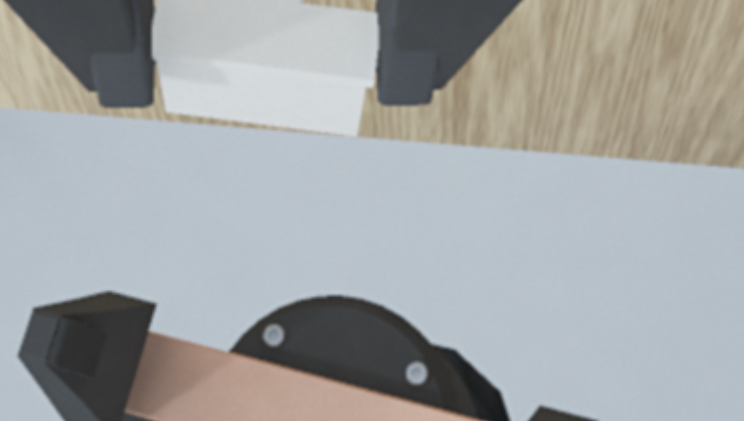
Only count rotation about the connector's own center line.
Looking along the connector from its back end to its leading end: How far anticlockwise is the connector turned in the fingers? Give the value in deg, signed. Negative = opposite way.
-8
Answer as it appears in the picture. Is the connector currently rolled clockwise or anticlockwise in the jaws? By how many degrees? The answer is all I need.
Clockwise, 8°
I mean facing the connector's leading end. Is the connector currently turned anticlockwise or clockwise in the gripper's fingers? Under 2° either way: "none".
Anticlockwise
